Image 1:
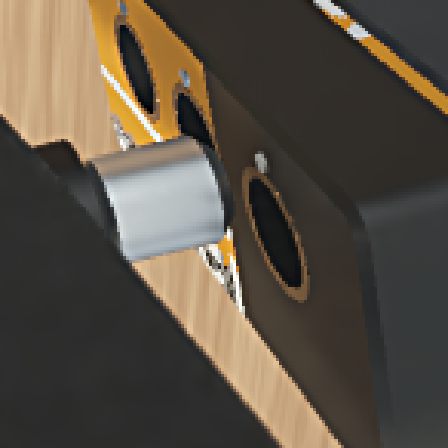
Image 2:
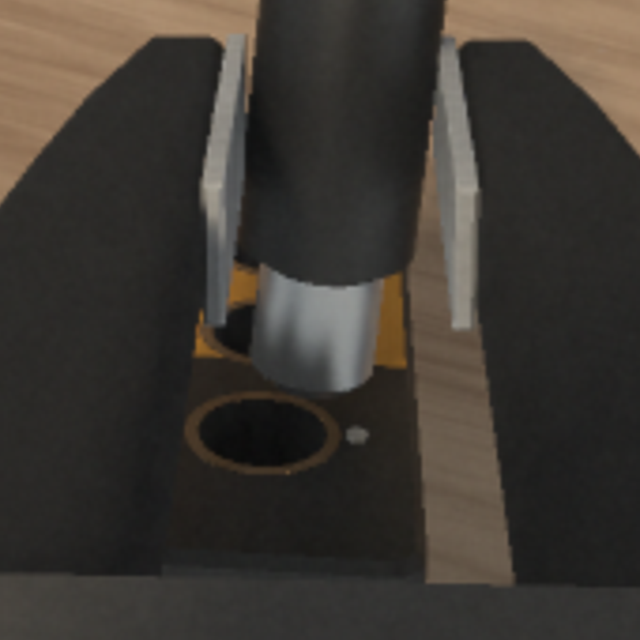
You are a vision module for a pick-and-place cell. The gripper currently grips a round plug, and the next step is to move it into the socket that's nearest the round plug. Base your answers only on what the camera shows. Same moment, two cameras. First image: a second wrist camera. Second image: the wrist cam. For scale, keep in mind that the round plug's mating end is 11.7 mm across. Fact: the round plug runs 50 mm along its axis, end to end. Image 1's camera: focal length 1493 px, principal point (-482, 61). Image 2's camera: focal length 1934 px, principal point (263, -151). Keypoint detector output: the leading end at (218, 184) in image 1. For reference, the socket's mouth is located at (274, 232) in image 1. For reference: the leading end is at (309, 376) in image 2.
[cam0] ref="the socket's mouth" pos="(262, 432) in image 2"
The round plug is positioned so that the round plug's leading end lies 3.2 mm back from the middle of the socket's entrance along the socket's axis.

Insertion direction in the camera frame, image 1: [0.94, -0.30, -0.15]
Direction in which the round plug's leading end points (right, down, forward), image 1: [0.96, -0.25, -0.13]
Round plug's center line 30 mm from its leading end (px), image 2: (343, 79)
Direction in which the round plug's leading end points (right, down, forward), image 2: [-0.10, 0.97, 0.23]
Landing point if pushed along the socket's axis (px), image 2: (308, 407)
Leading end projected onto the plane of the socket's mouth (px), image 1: (248, 176)
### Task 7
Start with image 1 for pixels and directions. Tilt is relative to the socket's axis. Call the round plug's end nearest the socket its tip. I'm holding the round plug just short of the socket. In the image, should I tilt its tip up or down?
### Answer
Up
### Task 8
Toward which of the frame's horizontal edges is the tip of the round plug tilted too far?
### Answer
Toward the bottom edge
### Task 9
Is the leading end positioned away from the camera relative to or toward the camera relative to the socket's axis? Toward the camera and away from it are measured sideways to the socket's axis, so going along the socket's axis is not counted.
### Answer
Away
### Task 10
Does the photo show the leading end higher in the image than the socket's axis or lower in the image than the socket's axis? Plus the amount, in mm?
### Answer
Higher, 6.3 mm
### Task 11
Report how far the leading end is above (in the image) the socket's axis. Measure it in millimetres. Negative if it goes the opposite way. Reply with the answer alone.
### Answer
+6.3
